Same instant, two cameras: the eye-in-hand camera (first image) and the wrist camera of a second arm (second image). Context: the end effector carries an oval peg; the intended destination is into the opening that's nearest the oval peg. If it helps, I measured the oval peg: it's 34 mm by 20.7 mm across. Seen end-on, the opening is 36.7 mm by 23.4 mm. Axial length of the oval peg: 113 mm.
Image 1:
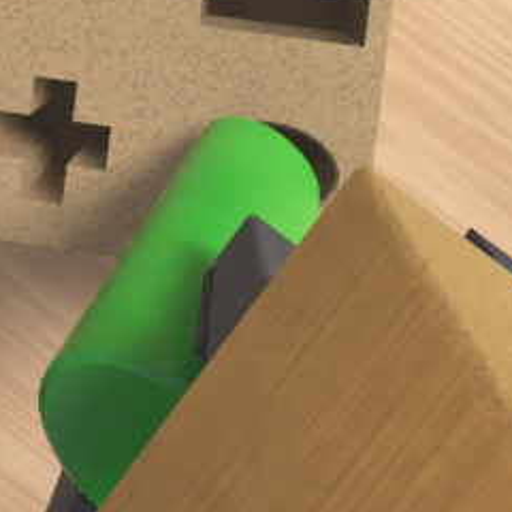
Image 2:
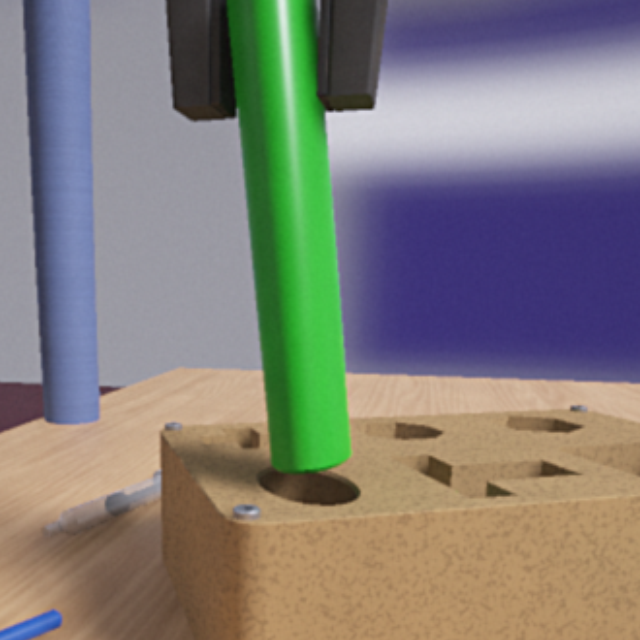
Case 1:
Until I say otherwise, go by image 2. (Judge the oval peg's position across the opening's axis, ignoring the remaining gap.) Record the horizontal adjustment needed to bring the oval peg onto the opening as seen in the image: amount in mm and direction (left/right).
1.3 mm left
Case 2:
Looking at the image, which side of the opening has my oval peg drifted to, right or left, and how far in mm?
Right, 1.3 mm
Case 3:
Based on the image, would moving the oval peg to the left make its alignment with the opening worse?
No
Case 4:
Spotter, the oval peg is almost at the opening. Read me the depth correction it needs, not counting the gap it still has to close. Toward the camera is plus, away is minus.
+2.1 mm
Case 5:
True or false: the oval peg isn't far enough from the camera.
False
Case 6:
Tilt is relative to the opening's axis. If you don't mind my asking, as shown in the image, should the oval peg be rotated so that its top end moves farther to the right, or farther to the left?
Its top end should move 7° farther to the right.
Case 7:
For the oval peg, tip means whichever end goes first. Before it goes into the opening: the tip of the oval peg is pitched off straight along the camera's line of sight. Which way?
Toward the lens
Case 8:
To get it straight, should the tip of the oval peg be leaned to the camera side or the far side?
Lean it 5° to the far side.
